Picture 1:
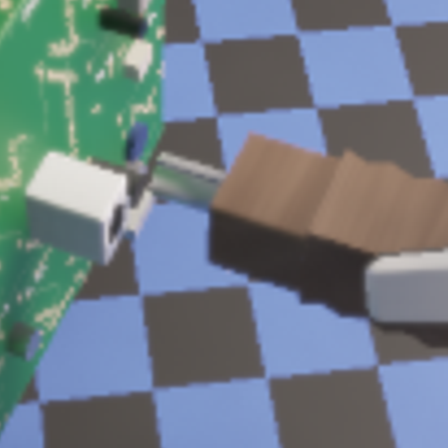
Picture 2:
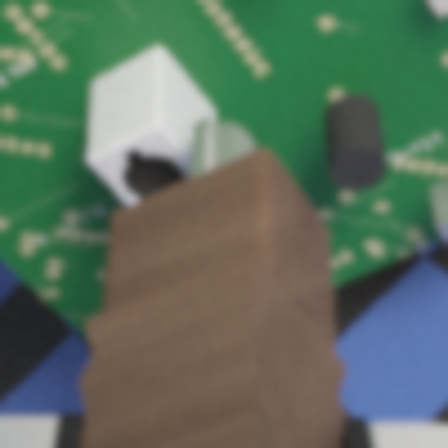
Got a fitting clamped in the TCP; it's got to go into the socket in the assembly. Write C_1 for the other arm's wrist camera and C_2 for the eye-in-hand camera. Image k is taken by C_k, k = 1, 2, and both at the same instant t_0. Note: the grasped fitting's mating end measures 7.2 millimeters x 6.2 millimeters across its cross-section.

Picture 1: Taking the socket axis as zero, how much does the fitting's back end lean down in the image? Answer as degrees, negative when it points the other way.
-1
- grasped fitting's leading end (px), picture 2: (222, 147)

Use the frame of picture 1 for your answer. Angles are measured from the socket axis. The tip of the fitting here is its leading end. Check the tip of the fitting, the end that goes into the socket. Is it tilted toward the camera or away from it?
Away from it

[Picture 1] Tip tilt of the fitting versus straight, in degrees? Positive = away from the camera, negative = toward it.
+2°
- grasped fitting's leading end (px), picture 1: (158, 175)
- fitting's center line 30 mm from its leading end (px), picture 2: (218, 382)
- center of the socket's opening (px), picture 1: (116, 222)

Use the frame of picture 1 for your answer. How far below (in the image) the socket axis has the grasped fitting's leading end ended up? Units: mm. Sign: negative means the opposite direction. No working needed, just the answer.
-8

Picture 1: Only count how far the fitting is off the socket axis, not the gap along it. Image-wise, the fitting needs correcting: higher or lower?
Lower
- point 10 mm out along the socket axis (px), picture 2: (152, 247)
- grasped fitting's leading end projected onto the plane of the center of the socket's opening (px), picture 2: (221, 127)
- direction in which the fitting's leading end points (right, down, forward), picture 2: [0.00, -0.74, 0.67]
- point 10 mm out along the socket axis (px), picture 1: (179, 244)
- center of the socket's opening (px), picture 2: (153, 177)

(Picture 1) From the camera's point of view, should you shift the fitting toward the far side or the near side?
The near side

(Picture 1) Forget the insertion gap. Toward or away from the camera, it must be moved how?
Toward the camera
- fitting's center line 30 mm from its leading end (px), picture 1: (349, 236)
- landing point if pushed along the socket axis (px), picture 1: (140, 169)

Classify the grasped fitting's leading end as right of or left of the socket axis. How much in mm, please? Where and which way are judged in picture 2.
right, 7 mm

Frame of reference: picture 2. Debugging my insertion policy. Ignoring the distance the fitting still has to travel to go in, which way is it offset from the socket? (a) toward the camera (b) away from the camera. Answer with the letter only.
a

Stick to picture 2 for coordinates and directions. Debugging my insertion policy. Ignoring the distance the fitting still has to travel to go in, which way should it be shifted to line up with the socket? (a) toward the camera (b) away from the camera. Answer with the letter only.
b
